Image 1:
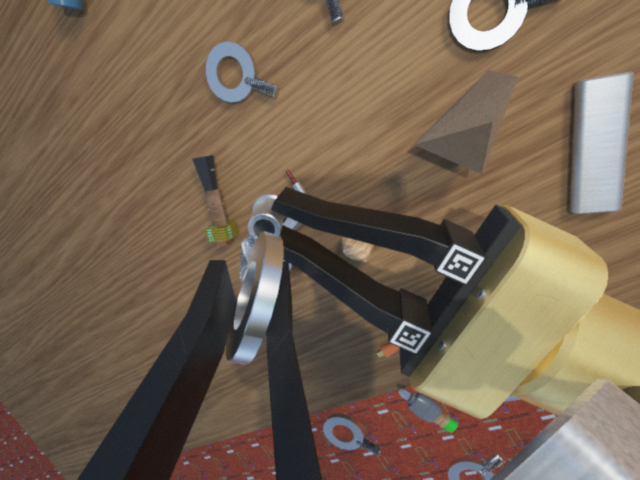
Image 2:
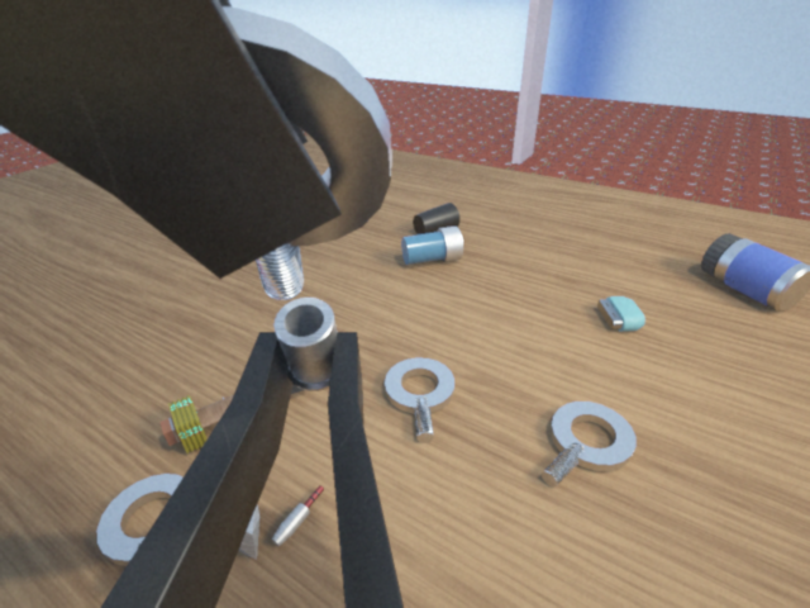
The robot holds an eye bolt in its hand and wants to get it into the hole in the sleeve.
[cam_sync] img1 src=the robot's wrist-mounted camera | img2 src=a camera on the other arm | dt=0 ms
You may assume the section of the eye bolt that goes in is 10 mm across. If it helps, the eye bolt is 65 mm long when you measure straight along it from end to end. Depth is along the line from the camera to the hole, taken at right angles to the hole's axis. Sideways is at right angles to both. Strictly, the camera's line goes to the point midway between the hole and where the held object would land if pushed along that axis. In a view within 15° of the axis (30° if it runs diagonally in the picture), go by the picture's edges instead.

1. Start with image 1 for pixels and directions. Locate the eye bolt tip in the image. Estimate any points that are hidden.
(252, 245)
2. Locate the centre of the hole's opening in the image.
(264, 229)
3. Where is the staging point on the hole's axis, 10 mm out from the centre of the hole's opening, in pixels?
(260, 238)
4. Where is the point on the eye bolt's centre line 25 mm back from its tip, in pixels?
(252, 271)
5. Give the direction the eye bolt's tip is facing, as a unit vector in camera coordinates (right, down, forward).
[-0.17, -0.40, 0.90]
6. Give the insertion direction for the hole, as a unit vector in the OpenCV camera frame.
[0.02, -0.46, 0.89]
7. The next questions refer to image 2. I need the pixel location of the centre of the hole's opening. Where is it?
(304, 320)
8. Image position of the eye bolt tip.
(283, 283)
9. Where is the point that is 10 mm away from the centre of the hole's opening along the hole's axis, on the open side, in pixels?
(297, 297)
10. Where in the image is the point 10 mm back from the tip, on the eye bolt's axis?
(279, 261)
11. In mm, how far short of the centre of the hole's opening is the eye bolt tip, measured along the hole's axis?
12.3 mm
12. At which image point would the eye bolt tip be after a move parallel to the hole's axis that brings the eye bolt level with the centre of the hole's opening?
(293, 312)
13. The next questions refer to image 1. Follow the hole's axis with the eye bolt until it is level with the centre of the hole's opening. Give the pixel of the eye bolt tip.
(257, 233)
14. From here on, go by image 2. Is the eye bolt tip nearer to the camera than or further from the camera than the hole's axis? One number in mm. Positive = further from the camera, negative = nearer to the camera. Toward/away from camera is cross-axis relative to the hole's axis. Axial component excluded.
3.5
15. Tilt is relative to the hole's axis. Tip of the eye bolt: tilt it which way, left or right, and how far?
3° to the right
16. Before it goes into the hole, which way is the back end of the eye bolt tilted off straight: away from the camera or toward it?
The back end is tilted 11° toward the camera.
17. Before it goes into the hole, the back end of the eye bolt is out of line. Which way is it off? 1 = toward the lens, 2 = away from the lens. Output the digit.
1
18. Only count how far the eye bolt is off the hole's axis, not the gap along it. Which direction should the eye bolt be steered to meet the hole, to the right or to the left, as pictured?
It should be steered to the right.
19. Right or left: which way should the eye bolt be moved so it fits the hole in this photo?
right
